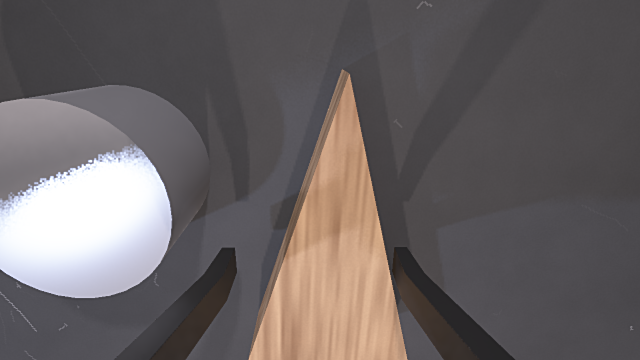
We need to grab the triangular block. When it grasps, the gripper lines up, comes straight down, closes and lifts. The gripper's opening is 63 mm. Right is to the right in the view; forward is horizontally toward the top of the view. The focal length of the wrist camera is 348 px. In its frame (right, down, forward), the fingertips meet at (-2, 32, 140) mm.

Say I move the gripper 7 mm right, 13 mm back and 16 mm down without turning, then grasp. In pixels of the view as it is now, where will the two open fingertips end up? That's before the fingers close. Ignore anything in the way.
(261, 265) and (399, 265)

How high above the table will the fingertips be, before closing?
6 mm

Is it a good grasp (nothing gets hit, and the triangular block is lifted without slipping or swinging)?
Yes.

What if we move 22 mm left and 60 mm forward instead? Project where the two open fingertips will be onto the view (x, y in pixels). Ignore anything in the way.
(156, 109) and (341, 110)

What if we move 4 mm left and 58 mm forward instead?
(210, 115) and (393, 116)
